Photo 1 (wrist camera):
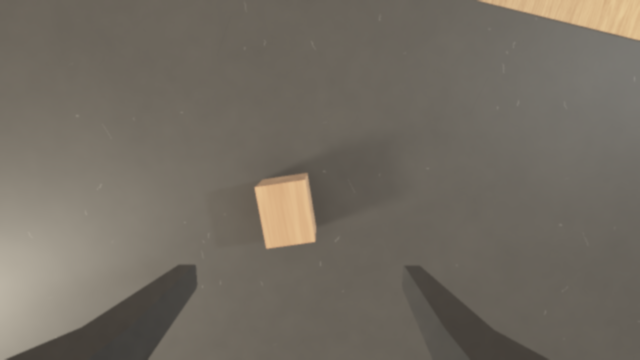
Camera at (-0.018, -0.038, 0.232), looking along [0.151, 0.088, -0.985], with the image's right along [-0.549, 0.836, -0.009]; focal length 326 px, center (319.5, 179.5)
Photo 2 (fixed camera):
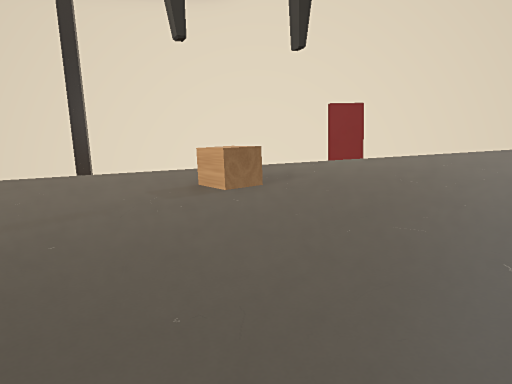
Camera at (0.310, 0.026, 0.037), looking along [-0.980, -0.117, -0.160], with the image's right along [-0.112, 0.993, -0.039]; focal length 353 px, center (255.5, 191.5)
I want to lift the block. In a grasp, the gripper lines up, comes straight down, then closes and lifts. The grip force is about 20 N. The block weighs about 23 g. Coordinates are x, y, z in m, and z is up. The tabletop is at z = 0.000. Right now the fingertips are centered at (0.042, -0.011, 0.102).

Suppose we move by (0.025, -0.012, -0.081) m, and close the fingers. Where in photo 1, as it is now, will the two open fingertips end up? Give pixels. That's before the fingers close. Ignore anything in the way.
(208, 240) and (337, 240)

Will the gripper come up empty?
No.

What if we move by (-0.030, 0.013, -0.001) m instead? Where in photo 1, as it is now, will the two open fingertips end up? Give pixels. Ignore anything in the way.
(259, 236) and (469, 236)

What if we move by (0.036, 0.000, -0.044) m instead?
(195, 288) and (347, 289)

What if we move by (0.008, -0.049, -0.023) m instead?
(119, 213) and (299, 214)

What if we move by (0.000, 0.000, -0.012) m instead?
(206, 263) and (396, 264)

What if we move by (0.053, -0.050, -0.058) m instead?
(119, 256) and (262, 256)

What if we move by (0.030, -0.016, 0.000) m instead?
(131, 310) and (332, 311)

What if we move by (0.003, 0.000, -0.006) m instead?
(197, 275) and (395, 276)

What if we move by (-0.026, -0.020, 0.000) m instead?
(185, 201) and (399, 202)
